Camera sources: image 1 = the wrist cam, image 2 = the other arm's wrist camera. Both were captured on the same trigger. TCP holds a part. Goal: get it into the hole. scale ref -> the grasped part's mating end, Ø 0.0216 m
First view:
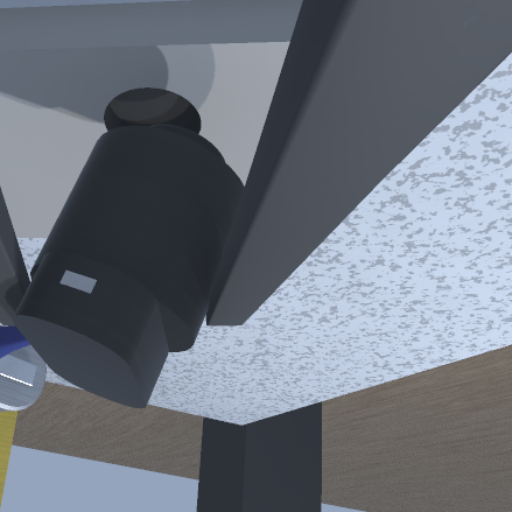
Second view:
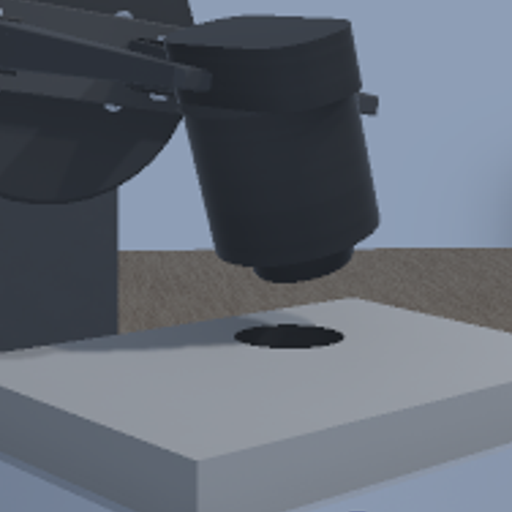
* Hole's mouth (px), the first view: (152, 123)
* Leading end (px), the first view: (181, 157)
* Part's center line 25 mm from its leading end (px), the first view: (136, 255)
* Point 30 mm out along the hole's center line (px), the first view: (138, 235)
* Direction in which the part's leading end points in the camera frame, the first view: [0.39, -0.88, 0.28]
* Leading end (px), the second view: (304, 263)
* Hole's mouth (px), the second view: (289, 336)
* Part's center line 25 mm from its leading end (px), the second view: (280, 152)
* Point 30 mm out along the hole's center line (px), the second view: (292, 192)
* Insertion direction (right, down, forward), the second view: [-0.04, 0.99, 0.15]
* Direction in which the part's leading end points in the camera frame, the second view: [0.14, 0.92, 0.37]
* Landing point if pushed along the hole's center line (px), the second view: (303, 326)
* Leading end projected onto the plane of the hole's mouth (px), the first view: (186, 106)
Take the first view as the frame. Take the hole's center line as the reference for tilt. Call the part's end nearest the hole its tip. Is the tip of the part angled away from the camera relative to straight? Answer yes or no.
no
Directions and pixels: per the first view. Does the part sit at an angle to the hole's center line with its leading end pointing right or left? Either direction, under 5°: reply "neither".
Right
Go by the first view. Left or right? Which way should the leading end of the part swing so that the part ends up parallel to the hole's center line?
Left
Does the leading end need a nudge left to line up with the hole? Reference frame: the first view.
Yes
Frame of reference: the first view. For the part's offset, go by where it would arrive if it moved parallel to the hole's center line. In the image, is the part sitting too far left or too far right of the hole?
Right
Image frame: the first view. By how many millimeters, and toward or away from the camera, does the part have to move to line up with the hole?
6.6 mm away from the camera.
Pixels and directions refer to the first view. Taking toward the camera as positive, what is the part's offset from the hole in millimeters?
6.6 mm
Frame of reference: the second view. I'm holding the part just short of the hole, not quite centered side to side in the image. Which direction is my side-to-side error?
Rightward.
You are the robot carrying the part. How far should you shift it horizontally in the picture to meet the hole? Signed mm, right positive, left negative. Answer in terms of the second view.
-2.8 mm
